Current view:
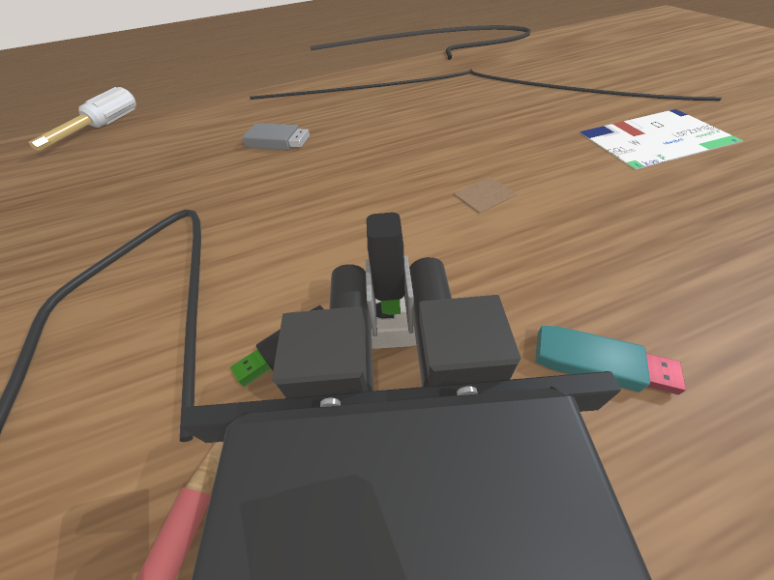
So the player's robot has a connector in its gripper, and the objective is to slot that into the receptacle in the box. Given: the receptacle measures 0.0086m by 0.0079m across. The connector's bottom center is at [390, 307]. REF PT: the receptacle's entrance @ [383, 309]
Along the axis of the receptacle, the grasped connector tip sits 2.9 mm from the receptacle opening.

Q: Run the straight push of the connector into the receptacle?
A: Not yet. Move the connector 3 mm to the left and 1 mm further from the camera. Then push it straight in.
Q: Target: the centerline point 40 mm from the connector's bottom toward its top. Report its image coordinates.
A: [384, 231]
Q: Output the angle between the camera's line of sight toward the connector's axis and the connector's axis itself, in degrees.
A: 36.5°
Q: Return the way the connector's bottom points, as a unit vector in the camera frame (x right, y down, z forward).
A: [0.06, 0.63, 0.77]
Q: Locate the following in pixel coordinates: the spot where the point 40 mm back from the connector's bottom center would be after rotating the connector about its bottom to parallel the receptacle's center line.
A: [384, 231]
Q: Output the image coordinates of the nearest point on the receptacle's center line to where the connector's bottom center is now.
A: [383, 305]
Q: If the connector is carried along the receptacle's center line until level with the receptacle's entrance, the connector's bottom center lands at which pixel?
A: [391, 311]
